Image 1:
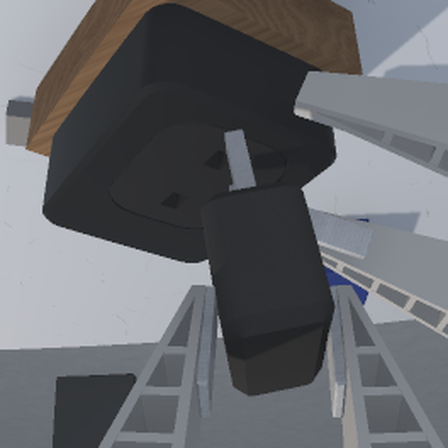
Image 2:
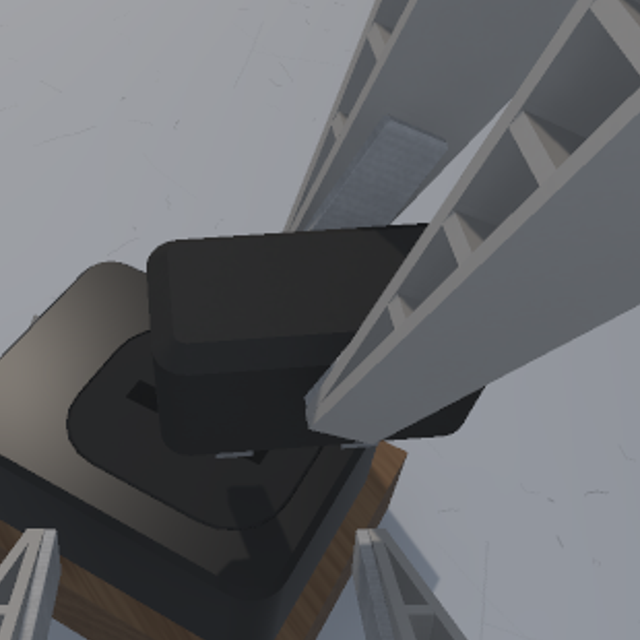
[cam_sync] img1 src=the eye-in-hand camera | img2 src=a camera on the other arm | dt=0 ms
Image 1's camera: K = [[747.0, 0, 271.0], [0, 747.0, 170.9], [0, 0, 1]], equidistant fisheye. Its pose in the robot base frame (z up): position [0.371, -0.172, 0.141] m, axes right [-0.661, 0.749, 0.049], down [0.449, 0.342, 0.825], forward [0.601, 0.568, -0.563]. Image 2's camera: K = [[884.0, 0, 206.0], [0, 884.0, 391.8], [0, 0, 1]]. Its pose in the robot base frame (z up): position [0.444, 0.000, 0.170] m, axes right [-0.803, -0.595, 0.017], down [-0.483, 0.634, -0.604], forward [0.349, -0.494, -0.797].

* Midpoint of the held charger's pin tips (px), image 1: [235, 165]
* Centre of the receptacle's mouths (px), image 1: [195, 181]
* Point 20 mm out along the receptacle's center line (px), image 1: [195, 250]
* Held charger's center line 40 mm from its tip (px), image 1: [272, 322]
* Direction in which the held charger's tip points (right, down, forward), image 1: [-0.21, -0.82, 0.52]
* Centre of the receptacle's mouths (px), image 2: [197, 420]
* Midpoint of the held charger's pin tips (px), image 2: [295, 442]
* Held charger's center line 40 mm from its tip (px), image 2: [322, 320]
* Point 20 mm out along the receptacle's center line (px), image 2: [198, 352]
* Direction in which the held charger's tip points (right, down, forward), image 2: [0.00, 0.46, 0.89]
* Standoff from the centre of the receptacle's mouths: 6.7 mm
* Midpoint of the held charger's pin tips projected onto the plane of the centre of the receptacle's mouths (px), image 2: [291, 463]
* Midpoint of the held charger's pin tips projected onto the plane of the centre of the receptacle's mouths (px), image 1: [234, 141]
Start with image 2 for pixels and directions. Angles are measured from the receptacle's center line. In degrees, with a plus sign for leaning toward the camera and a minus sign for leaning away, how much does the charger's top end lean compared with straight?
+10°
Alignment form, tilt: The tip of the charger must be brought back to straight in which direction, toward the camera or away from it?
The tip must be brought back 10° toward the camera.
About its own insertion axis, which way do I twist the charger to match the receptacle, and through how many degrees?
Clockwise, through 36 degrees.
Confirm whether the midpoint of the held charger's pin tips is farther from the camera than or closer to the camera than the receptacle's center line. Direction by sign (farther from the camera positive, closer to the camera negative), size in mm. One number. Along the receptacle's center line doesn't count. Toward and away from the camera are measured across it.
-7.5
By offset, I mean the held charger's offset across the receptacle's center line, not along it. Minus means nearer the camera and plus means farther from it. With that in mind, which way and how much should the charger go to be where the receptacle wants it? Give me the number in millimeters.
+7.5 mm
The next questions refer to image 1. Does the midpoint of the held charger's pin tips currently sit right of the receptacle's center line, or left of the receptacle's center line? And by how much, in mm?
Right, 9.7 mm
